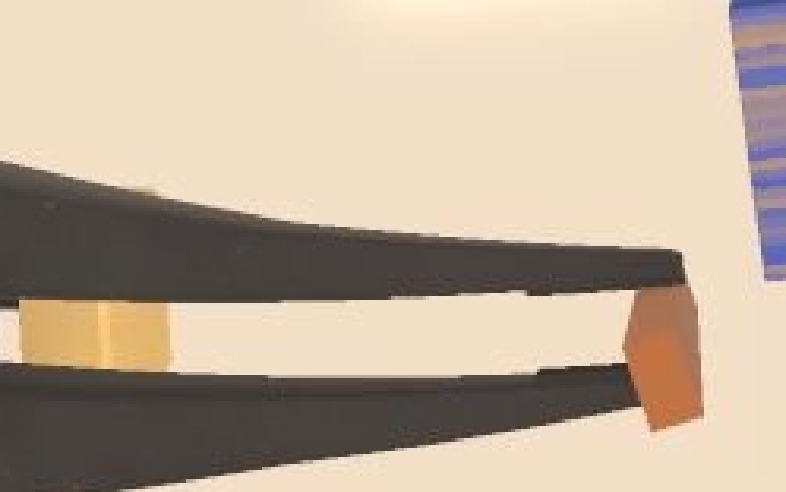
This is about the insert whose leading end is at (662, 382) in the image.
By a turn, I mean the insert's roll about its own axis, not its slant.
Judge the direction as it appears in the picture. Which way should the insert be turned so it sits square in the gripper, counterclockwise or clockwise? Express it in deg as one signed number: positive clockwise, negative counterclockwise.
13
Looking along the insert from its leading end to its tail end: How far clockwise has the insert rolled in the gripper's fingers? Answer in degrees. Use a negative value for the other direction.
-13
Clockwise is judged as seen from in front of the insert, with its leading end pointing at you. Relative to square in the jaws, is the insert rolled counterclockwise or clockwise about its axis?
Counterclockwise
